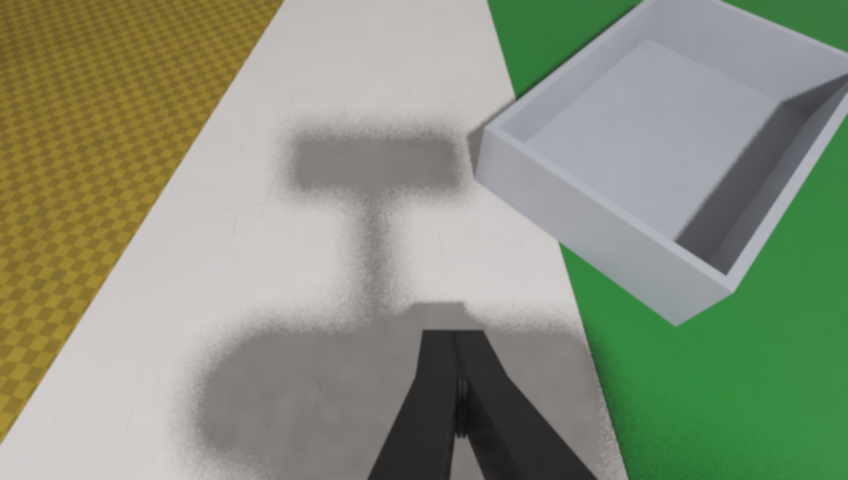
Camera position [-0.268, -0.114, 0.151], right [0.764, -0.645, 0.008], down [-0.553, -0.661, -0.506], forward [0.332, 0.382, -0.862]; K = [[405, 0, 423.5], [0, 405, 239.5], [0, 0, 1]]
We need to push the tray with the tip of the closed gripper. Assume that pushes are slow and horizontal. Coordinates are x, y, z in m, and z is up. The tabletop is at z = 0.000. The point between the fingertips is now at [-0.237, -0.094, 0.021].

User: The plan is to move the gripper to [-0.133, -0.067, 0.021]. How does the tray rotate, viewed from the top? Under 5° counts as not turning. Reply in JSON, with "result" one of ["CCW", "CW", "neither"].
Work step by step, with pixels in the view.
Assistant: The push goes from [452, 352] to [590, 148].
In the view, it goes mostly up.
The center of mass is at [665, 132]. Projected to the push's height, it's at [677, 116].
The push's line passes left of the center of mass.
Pushing up, left of the center of mass, turns it clockwise.
Answer: {"result": "CW"}
